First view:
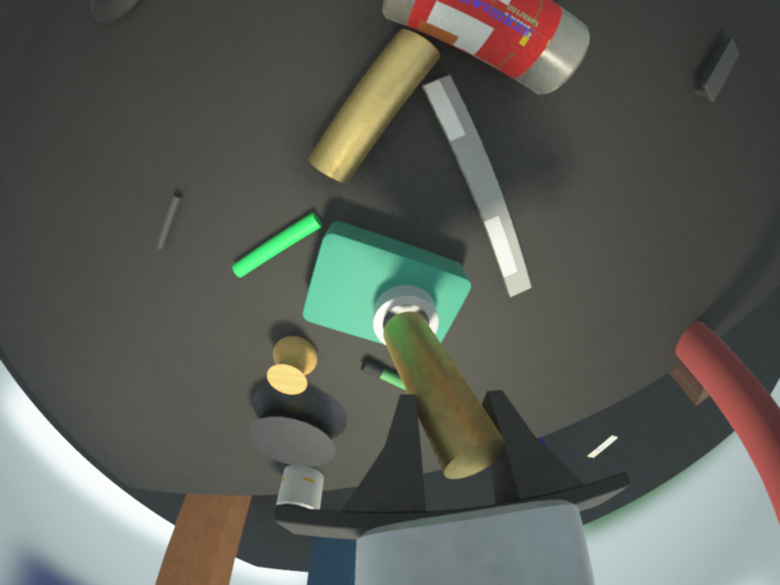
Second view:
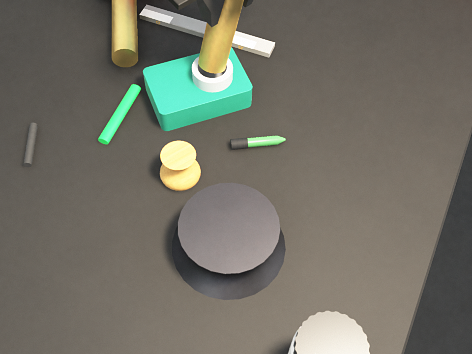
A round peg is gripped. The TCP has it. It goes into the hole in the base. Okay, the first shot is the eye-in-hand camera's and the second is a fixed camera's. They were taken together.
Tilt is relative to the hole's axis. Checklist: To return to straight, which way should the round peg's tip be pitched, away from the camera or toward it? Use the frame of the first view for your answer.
The tip should be pitched 3° away from the camera.
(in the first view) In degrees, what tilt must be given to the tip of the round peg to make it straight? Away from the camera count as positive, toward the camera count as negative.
+3°
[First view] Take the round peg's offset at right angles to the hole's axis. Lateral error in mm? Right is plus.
-0.8 mm
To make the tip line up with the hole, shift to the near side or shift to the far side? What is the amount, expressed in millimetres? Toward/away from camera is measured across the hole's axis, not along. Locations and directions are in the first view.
near side, 0.5 mm
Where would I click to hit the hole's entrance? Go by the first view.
(406, 324)
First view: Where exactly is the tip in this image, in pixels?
(405, 330)
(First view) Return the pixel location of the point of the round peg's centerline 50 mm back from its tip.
(441, 397)
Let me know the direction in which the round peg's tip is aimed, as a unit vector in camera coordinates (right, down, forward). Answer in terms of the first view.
[-0.26, -0.47, 0.84]
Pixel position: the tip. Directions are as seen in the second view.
(211, 64)
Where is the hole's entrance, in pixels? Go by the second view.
(212, 67)
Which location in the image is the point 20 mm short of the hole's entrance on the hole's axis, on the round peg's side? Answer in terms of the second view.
(211, 50)
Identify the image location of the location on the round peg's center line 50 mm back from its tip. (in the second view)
(224, 15)
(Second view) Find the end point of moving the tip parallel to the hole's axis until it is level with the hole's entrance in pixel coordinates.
(212, 67)
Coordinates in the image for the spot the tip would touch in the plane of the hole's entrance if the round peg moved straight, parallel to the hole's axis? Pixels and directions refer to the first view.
(404, 325)
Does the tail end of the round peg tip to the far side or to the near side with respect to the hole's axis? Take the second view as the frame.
far side
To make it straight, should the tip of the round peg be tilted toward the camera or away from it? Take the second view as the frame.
The tip should be tilted 9° away from the camera.
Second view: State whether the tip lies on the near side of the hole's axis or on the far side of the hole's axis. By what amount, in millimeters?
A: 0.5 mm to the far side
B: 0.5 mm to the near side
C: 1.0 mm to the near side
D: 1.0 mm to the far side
C
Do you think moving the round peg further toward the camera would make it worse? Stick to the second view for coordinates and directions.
Yes
